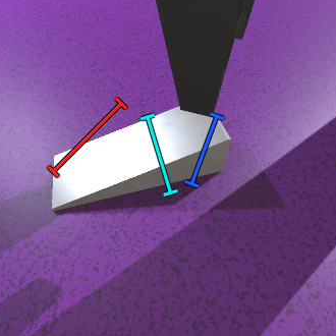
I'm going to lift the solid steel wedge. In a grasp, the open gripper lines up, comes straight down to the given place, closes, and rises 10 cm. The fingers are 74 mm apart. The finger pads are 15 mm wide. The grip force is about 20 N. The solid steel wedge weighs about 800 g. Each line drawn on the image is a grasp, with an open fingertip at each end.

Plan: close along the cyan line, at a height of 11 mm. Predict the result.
It's held firmly, and lifts cleanly.
